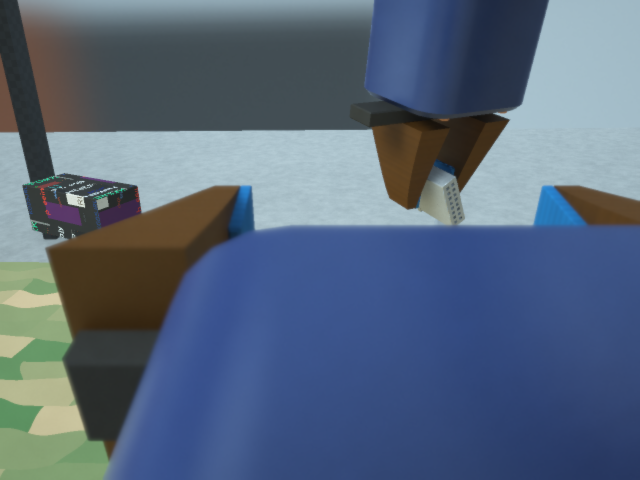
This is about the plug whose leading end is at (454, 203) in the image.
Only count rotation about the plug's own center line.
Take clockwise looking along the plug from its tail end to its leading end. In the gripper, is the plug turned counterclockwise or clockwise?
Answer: Clockwise

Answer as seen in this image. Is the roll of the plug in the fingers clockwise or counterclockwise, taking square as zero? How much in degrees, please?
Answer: 28° counterclockwise

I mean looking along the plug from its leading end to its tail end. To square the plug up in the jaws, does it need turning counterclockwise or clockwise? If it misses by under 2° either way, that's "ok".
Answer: Clockwise
